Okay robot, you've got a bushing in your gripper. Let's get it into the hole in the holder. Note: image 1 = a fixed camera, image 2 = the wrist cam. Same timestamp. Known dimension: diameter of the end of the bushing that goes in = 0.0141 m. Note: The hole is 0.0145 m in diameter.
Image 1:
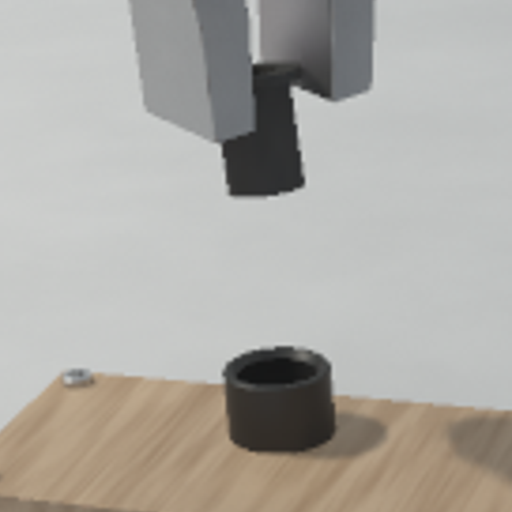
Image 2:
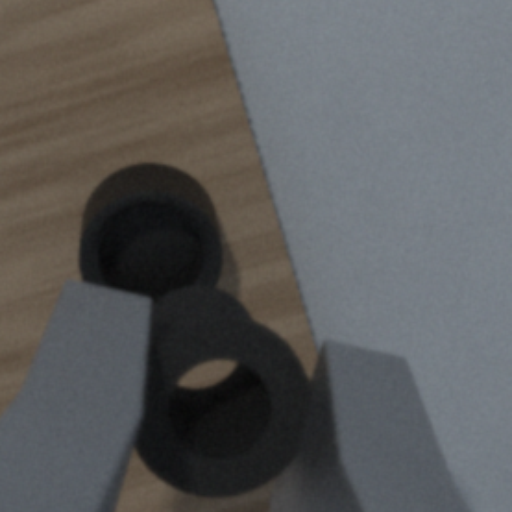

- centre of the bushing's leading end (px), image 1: (266, 188)
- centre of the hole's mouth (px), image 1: (276, 367)
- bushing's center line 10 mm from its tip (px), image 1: (258, 135)
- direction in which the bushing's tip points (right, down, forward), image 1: [0.16, 0.98, 0.08]
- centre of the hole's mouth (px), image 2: (150, 260)
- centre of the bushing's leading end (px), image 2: (196, 344)
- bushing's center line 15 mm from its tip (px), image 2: (212, 387)
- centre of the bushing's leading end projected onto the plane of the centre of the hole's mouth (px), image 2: (187, 243)
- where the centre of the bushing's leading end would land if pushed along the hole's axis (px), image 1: (281, 355)
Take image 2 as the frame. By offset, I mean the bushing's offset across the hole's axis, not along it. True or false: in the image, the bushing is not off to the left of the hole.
True
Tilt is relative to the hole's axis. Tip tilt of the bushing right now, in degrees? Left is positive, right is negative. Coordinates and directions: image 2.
+4°
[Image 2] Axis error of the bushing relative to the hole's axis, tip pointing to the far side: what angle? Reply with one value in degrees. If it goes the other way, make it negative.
+7
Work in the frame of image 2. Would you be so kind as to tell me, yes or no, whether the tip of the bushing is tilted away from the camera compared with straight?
Yes
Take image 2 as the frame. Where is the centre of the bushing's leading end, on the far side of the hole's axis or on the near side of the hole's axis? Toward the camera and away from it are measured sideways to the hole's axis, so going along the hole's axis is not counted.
near side
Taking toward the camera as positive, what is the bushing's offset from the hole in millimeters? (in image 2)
2.1 mm
